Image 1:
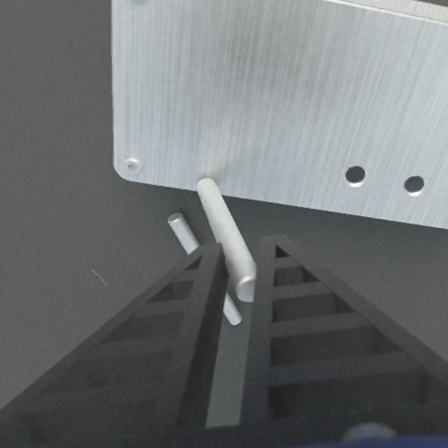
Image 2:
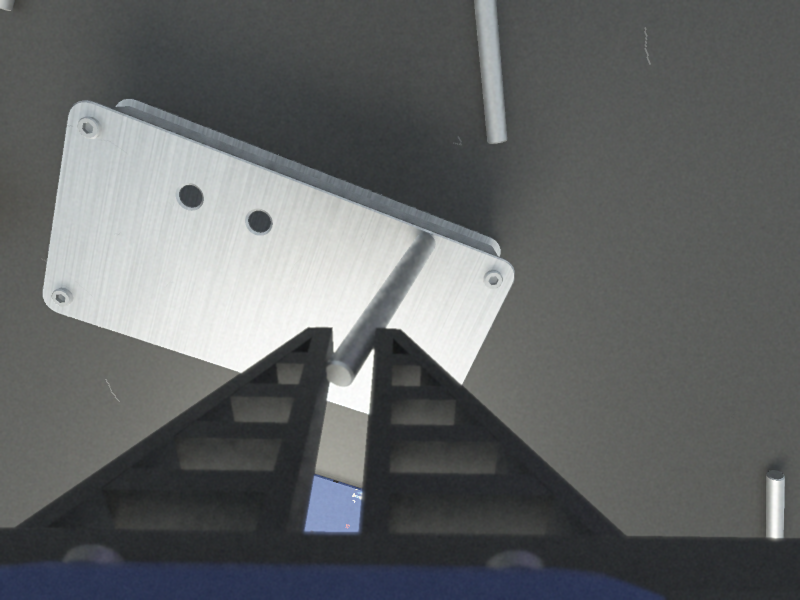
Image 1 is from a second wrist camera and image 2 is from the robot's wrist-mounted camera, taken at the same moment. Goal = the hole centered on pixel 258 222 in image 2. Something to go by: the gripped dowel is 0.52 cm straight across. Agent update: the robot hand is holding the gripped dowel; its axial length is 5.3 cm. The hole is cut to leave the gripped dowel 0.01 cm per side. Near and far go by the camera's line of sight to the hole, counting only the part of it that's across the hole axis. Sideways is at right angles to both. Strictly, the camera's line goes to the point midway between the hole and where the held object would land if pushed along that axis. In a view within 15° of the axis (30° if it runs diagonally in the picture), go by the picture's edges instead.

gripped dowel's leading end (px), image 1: [206, 187]
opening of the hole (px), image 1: [355, 176]
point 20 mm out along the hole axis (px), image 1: [367, 220]
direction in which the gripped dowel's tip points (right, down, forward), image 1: [-0.29, -0.38, 0.88]
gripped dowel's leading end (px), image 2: [425, 242]
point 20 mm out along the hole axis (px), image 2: [234, 245]
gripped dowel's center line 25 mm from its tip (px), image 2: [393, 291]
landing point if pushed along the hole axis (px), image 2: [425, 241]
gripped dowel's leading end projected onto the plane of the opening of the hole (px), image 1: [206, 185]
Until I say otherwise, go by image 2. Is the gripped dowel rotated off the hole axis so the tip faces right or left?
right
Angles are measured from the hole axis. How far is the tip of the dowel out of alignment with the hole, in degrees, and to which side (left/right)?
13 degrees, right
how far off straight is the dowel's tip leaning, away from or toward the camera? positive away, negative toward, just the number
-15°
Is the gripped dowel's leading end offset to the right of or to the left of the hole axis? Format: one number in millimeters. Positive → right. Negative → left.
38.6
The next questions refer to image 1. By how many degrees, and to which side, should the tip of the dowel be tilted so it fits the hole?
16° to the right
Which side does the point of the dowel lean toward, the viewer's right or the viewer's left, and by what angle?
The viewer's left, 16°
